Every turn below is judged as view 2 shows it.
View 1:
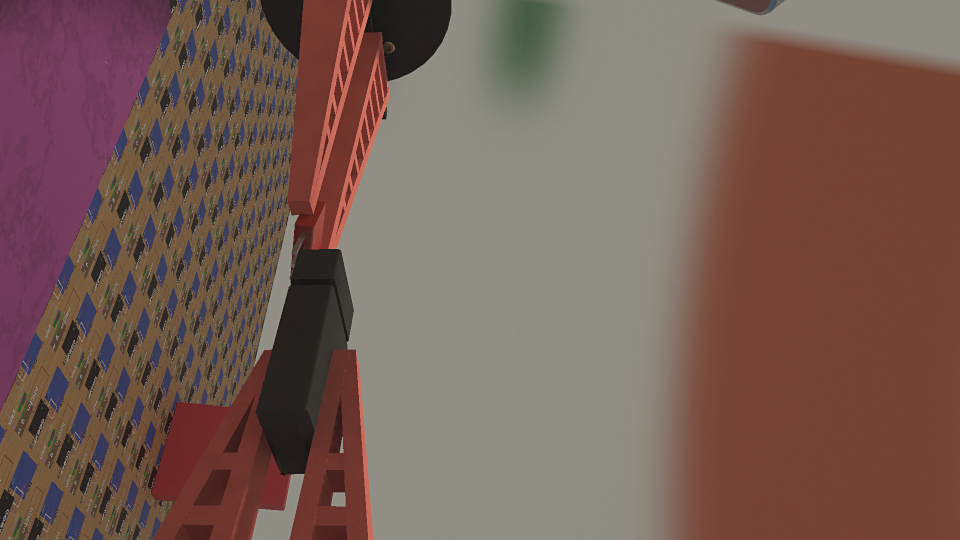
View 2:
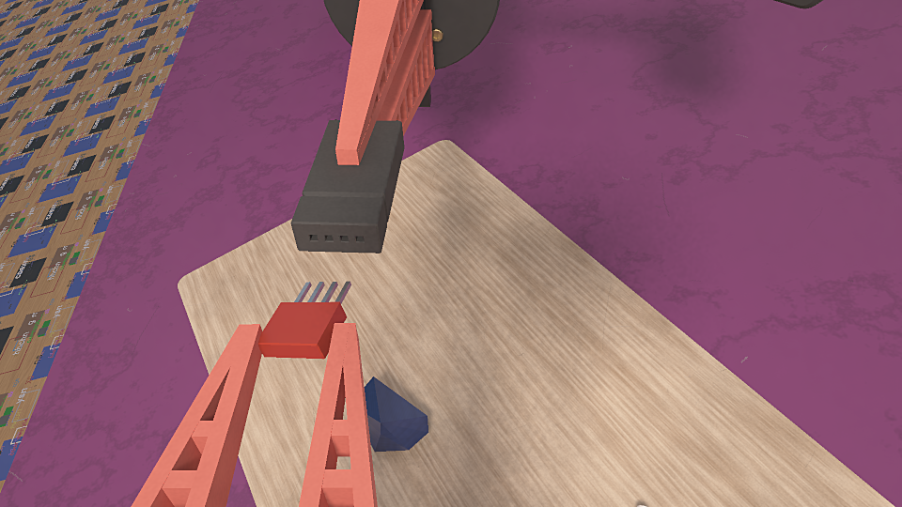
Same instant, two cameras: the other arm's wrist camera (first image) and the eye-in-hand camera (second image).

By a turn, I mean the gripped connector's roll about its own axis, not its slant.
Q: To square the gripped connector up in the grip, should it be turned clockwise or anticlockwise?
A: clockwise
